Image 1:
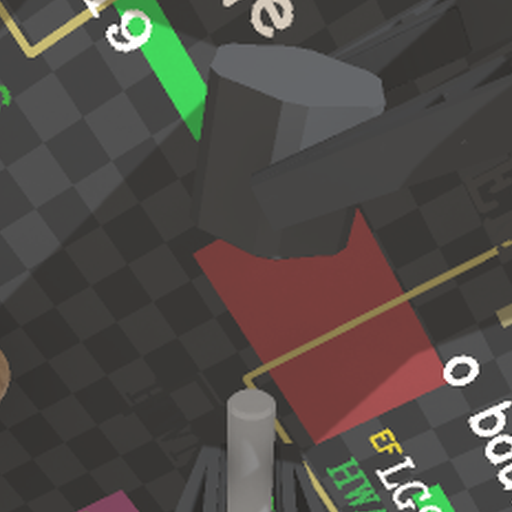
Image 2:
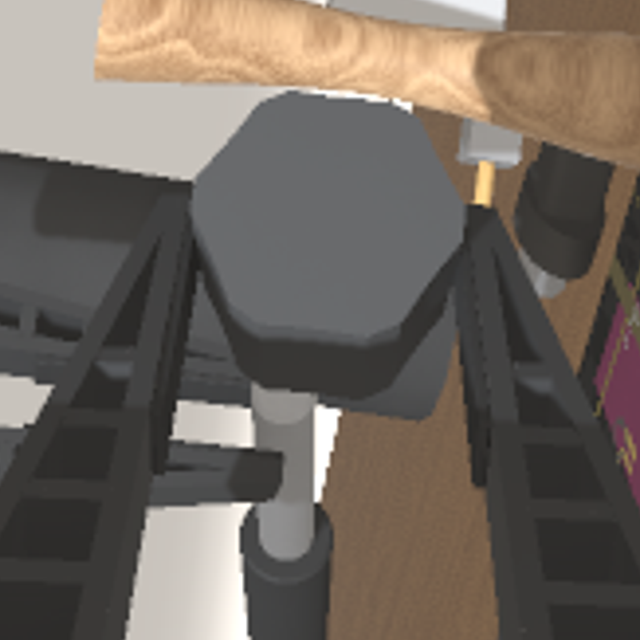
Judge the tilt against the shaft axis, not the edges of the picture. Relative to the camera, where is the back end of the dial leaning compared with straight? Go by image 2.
Toward the camera
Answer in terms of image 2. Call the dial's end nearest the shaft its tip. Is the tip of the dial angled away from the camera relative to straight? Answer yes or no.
yes
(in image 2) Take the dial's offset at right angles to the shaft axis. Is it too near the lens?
Yes
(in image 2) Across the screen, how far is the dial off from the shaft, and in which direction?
4 mm to the right
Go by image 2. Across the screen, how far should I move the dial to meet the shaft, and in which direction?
4 mm to the left
